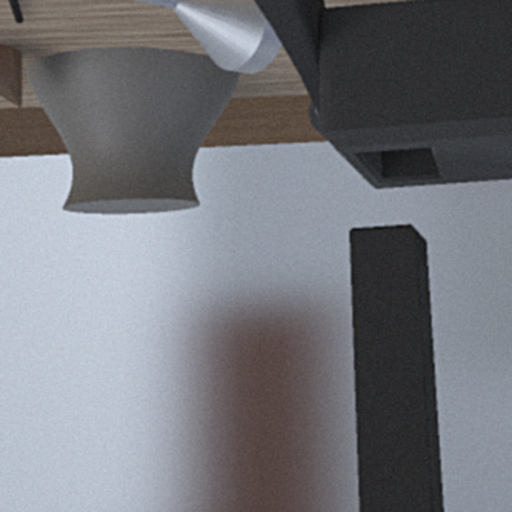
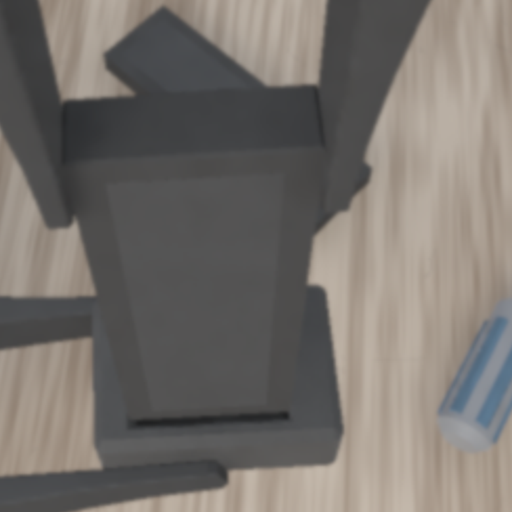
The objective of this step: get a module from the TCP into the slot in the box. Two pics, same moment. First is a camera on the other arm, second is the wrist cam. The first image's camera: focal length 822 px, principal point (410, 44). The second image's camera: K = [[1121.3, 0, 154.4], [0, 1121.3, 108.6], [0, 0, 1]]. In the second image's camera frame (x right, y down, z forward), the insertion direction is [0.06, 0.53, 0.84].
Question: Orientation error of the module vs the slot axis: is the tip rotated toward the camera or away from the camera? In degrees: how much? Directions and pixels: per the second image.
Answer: 0°
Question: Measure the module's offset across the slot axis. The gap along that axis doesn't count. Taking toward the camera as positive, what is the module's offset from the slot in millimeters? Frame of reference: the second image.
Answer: 2.5 mm
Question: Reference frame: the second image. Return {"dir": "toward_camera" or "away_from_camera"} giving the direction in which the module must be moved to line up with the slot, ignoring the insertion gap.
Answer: {"dir": "away_from_camera"}
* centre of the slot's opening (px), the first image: (403, 167)
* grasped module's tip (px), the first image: (392, 233)
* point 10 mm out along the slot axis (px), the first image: (407, 229)
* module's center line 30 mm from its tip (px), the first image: (402, 440)
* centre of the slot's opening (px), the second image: (208, 396)
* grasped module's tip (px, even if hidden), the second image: (208, 392)
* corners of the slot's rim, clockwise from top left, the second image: (129, 375), (284, 367), (289, 418), (130, 426)
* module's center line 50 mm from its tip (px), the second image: (201, 288)
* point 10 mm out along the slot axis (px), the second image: (207, 380)
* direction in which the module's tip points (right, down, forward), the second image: [0.06, 0.53, 0.85]
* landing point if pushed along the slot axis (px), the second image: (209, 408)
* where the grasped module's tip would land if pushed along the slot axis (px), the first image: (388, 168)
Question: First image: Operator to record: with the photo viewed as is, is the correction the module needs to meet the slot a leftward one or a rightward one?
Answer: Rightward
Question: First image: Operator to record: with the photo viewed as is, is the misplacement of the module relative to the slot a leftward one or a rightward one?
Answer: Leftward
